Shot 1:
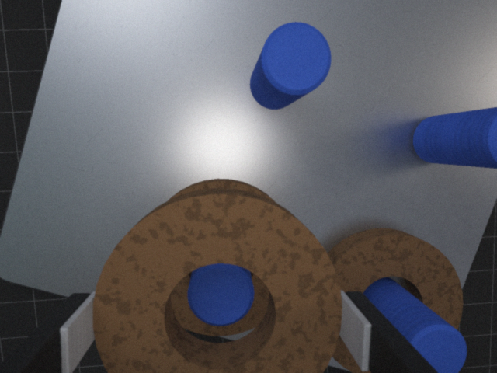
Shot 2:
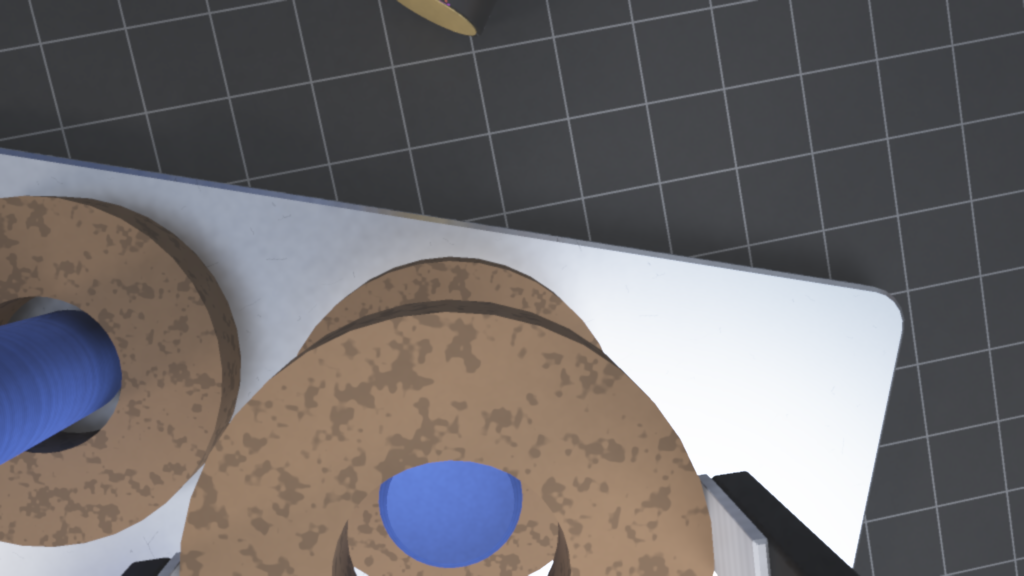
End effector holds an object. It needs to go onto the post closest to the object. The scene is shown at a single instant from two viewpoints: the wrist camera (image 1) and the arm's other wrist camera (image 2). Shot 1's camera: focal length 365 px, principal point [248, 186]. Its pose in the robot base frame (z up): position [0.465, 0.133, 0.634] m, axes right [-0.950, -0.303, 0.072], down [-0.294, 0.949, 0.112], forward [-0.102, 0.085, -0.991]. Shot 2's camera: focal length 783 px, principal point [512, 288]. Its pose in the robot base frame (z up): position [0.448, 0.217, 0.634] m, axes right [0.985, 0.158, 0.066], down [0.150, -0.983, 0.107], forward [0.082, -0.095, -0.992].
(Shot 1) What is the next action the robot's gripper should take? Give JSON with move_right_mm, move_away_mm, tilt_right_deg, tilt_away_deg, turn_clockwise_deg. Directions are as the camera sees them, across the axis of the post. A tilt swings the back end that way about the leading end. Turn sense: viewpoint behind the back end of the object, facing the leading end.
{"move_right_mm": 0.1, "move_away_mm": 2.1, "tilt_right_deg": 0, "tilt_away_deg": 0, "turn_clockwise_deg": 0}

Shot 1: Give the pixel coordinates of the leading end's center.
[220, 296]

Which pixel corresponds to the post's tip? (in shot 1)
[221, 296]

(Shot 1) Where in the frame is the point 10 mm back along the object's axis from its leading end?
[220, 313]

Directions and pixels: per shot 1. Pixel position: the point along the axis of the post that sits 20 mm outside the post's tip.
[220, 329]

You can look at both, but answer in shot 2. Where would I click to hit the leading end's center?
[453, 532]

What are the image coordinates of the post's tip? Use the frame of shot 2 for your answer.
[450, 502]

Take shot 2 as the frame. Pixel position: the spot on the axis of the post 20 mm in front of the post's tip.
[448, 570]

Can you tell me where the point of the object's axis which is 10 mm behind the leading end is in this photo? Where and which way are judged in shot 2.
[452, 567]

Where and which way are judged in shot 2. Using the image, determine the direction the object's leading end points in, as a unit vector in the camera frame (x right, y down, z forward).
[-0.06, -0.10, 0.99]

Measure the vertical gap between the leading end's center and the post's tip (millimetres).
5.2 mm

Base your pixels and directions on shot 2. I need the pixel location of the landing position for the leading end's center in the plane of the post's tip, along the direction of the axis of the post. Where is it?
[454, 516]

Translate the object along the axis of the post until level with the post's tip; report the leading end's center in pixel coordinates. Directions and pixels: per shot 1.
[220, 289]
